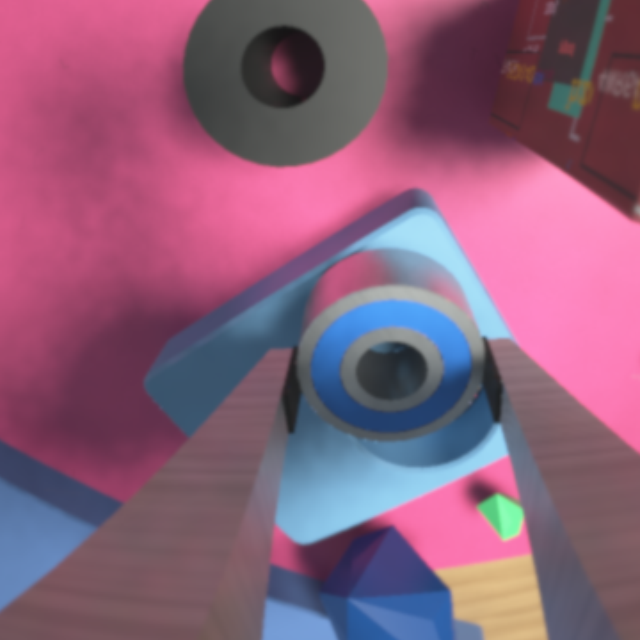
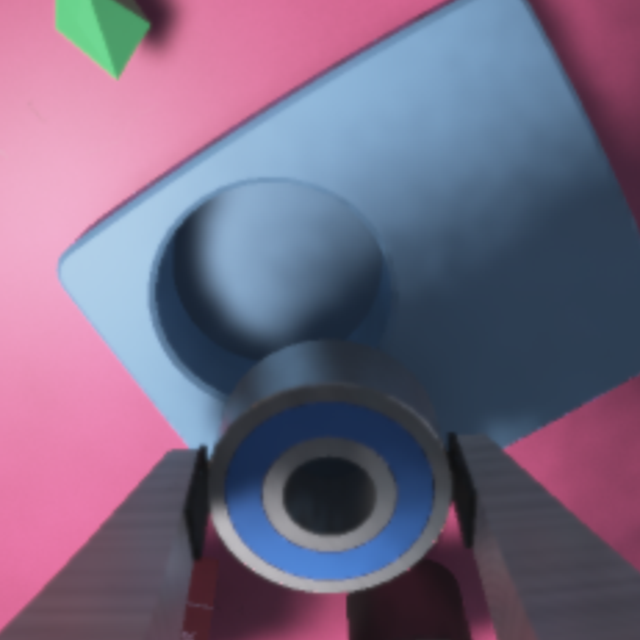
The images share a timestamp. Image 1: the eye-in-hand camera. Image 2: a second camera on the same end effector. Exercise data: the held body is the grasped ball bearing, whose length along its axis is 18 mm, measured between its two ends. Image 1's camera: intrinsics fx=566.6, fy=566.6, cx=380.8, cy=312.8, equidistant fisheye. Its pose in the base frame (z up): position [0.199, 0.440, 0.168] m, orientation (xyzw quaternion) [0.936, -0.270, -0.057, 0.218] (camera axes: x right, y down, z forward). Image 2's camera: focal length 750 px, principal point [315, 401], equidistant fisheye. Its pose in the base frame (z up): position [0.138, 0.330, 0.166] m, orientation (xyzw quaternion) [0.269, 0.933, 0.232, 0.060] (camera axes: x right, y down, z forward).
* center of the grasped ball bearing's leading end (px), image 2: [329, 442]
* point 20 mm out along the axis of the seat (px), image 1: [430, 466]
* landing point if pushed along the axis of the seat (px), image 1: [387, 323]
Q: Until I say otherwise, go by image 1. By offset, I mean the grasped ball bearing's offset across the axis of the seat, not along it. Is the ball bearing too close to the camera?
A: Yes.
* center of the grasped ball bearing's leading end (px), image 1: [387, 325]
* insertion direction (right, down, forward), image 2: [-0.01, -0.47, 0.88]
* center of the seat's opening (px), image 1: [423, 413]
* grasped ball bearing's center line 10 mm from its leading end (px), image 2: [329, 471]
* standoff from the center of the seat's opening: 1.3 mm
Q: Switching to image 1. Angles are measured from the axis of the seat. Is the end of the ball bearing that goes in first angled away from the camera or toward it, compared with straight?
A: toward
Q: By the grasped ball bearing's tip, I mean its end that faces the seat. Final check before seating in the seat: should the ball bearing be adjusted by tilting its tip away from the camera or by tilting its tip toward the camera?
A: It should be adjusted by tilting its tip 3° away from the camera.
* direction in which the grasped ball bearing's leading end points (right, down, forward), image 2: [0.02, -0.42, 0.91]
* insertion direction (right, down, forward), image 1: [-0.01, -0.44, 0.90]
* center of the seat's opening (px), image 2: [272, 301]
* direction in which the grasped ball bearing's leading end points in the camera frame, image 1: [-0.04, -0.49, 0.87]
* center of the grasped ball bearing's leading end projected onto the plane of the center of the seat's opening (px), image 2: [329, 438]
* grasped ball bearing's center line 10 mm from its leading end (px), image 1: [389, 350]
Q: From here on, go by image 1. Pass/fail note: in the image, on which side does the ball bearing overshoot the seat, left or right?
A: Left
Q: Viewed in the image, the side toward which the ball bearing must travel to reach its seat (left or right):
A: Right
